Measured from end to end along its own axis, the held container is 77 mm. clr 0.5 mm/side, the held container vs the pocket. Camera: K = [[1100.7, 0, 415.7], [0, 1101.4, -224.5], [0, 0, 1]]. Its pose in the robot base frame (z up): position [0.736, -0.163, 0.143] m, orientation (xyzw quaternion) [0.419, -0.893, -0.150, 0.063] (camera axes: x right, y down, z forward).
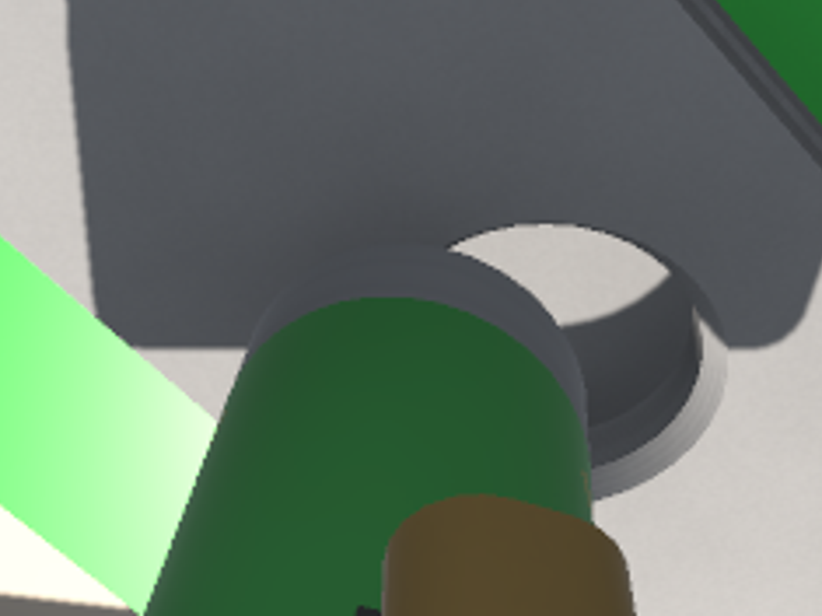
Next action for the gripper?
Swing the held container's tail end 5° to the right and 10° away from the viewer, pivoting on its leading end. Move the held container 12.4 mm to the right and 5.2 mm away from the viewer. Then slide it straight in.
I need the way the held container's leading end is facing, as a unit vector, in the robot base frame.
[-0.19, 0.03, -0.98]
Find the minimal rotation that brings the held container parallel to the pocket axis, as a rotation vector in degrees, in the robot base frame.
[-2, -11, 0]
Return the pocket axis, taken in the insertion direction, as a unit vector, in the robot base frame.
[0.00, 0.00, -1.00]
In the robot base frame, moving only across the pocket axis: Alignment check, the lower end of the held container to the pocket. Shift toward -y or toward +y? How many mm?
-y, 6.9 mm
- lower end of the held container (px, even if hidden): [414, 386]
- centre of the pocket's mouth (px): [542, 372]
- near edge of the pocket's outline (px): [538, 239]
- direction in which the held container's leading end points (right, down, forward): [0.11, -0.16, 0.98]
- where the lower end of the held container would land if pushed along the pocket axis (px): [415, 336]
